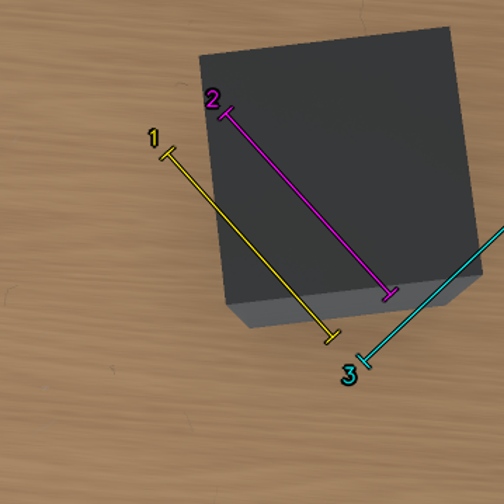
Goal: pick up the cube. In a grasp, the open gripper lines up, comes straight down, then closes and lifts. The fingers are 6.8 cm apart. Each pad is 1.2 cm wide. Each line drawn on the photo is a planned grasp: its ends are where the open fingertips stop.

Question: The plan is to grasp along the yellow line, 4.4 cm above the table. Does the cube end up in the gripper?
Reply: No
